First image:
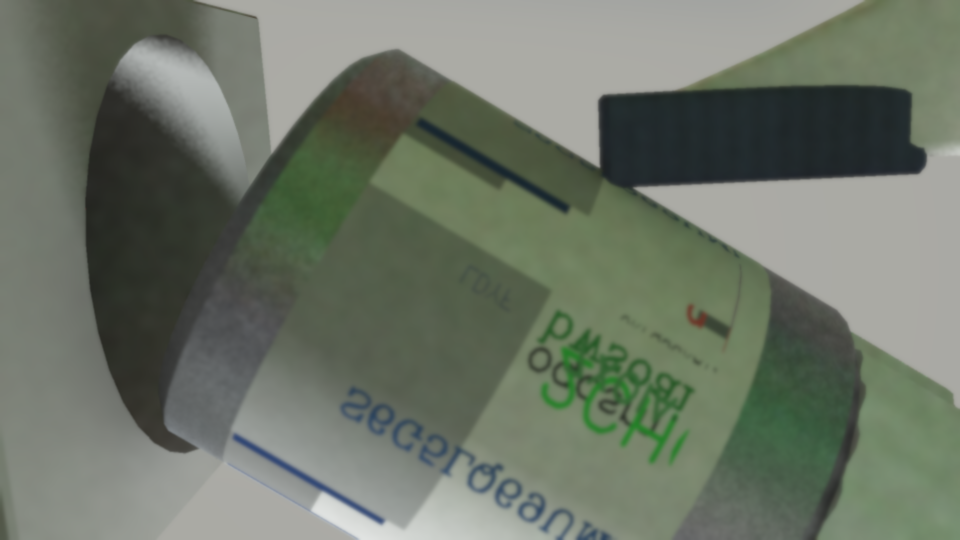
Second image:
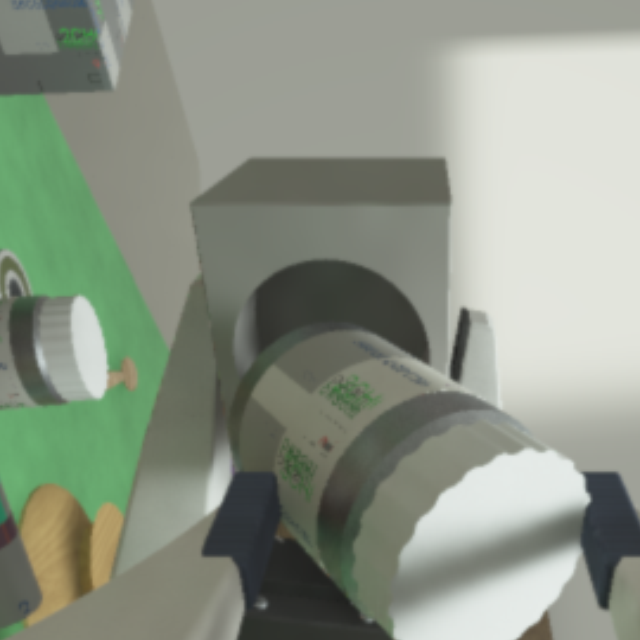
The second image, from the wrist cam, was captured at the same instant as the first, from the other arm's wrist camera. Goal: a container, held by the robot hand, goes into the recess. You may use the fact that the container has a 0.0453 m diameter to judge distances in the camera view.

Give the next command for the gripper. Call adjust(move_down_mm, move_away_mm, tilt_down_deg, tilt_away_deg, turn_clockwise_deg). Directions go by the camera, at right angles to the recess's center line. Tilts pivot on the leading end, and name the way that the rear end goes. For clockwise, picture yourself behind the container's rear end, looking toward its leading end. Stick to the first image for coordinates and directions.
adjust(1.1, 8.8, -33, -4, 0)
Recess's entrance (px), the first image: (190, 244)
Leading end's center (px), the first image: (277, 231)
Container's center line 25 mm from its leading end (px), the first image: (482, 351)
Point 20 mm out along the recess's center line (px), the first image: (360, 237)
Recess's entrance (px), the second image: (332, 359)
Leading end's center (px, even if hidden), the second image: (318, 415)
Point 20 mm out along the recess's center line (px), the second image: (322, 393)
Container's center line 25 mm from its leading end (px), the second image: (372, 460)
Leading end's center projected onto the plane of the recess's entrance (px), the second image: (325, 392)
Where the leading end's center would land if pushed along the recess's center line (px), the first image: (156, 236)
